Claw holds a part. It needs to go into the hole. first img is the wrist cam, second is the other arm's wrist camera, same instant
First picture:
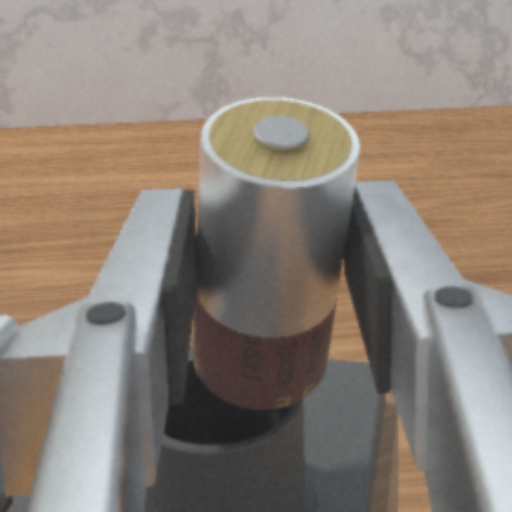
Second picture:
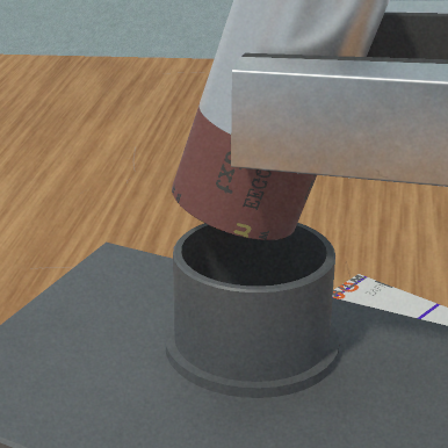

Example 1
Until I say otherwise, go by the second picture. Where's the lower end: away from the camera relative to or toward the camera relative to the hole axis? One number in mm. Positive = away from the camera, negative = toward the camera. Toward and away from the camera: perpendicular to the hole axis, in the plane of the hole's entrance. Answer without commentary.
8.7
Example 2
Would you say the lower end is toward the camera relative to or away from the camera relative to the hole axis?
Away
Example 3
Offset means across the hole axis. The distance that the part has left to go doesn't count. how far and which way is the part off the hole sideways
4.1 mm left
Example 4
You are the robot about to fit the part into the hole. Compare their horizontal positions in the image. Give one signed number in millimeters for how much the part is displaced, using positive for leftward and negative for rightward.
+4.1 mm
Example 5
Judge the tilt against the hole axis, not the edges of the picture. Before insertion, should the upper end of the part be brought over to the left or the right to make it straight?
left
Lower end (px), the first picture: [260, 353]
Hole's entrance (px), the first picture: [219, 395]
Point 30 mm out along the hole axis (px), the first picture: [213, 245]
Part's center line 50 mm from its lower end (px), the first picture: [281, 136]
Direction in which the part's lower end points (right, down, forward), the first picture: [-0.09, 0.87, 0.48]
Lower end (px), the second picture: [232, 207]
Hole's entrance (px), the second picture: [253, 249]
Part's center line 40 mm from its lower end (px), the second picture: [304, 15]
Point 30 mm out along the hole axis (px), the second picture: [257, 103]
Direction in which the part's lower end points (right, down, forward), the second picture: [-0.25, 0.83, 0.49]
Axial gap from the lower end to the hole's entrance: 4.9 mm
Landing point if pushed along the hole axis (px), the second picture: [232, 229]
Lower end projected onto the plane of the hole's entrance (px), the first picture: [261, 376]
